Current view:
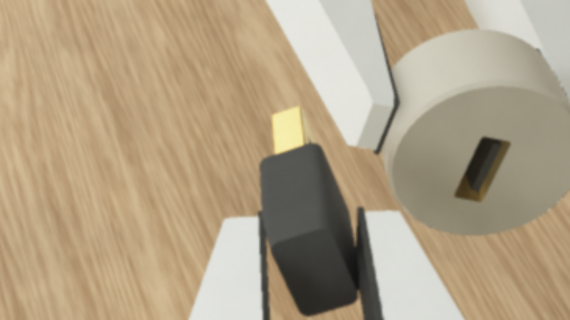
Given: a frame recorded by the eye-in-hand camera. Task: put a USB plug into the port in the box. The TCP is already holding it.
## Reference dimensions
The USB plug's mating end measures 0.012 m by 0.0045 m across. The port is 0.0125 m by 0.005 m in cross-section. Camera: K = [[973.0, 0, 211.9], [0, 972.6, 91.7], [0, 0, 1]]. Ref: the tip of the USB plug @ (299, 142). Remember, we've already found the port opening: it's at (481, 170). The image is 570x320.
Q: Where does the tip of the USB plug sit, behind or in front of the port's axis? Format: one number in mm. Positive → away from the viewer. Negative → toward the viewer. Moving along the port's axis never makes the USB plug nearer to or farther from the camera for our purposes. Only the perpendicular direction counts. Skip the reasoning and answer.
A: -17.9
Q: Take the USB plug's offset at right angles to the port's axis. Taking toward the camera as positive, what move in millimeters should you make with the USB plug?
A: -17.9 mm
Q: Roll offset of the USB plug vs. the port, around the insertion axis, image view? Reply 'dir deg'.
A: ccw 35
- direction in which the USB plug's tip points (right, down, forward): [0.02, -0.48, 0.88]
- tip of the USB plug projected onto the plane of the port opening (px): (296, 119)
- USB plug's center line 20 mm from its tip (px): (309, 224)
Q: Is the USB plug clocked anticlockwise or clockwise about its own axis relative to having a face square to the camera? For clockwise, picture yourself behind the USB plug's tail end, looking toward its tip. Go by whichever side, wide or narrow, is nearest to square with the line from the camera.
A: anticlockwise
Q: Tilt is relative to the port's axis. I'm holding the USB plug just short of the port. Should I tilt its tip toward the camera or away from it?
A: Toward the camera.
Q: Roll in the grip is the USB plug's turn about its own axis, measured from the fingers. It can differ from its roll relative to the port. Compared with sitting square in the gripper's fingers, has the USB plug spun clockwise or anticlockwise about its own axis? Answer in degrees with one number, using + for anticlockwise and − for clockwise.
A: 19
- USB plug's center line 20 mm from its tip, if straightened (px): (310, 233)
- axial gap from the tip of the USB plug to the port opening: 6.0 mm
